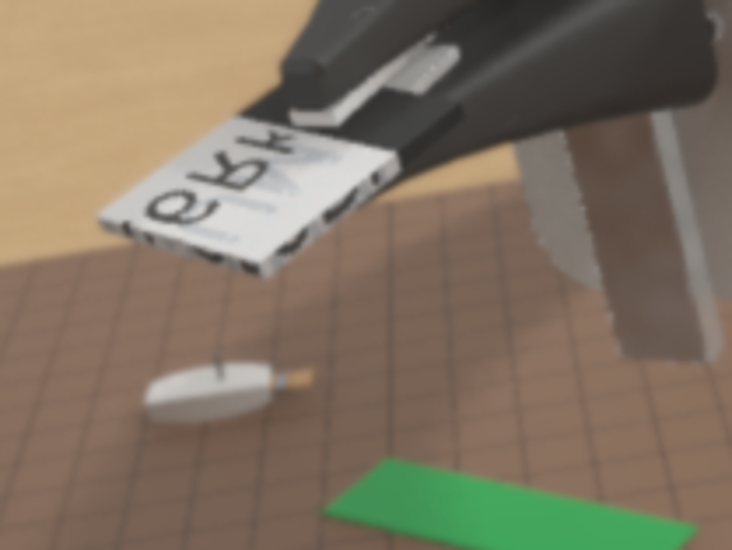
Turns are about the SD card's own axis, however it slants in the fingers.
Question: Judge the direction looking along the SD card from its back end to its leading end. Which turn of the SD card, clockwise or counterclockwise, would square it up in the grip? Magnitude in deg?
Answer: Clockwise, 5 deg
